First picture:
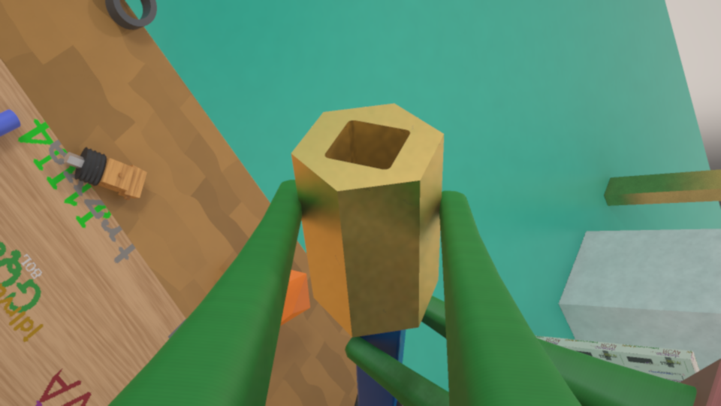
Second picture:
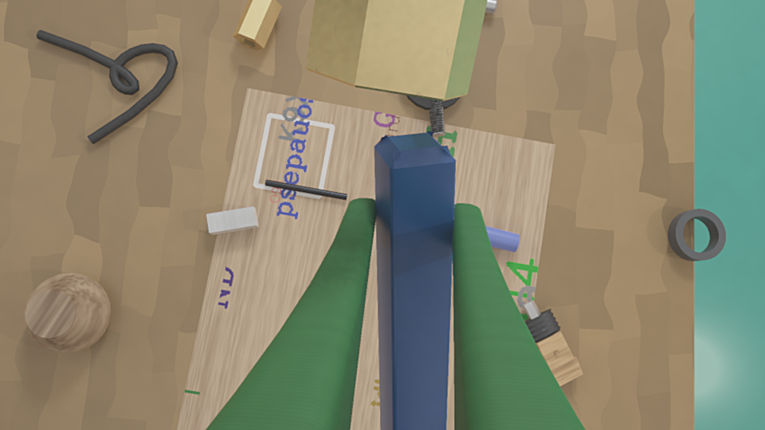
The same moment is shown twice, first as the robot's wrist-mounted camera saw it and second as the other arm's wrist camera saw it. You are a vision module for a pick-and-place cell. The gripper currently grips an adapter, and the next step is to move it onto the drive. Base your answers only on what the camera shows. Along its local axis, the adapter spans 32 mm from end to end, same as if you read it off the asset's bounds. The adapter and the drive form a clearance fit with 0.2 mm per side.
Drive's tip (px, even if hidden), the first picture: (382, 294)
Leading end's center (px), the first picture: (376, 289)
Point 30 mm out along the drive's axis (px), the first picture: (384, 203)
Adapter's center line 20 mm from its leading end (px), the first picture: (371, 204)
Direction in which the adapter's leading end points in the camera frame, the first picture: [0.05, 0.75, 0.66]
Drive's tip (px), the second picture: (414, 141)
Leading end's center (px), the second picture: (388, 83)
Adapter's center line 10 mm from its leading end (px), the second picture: (401, 6)
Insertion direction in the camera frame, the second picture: [0.02, 0.90, 0.44]
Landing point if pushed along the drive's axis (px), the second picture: (388, 143)
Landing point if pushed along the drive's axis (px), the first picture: (376, 310)
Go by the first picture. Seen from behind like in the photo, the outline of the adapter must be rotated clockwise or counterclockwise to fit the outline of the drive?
counterclockwise
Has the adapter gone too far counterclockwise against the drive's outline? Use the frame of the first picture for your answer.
No
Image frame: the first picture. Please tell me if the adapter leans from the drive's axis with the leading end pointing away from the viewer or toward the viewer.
Toward
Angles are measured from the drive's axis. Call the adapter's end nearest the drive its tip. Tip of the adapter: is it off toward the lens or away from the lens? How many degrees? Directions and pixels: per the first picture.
Toward the lens, 14°
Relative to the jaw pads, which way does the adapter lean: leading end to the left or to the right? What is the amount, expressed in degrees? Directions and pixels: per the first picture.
5 deg right
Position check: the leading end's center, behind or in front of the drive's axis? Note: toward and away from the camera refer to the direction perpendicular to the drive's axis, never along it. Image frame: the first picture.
In front
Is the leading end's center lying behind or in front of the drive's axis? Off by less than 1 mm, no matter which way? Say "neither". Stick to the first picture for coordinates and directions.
In front
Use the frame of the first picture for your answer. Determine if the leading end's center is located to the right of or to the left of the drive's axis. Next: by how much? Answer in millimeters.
1.1 mm left
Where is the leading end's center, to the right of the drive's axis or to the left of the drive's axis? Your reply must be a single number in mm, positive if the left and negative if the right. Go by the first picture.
1.1
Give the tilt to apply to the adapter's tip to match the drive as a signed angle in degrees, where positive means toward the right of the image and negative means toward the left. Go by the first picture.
-3°
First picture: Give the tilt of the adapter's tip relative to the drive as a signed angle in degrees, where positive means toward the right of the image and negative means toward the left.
+3°
